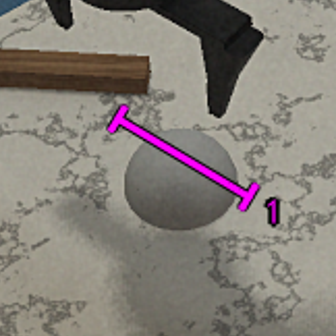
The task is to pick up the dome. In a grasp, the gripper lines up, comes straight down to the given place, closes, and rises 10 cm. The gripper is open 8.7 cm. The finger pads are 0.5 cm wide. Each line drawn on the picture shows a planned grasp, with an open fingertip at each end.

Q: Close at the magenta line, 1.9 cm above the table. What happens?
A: It slips out of the fingers as they lift.
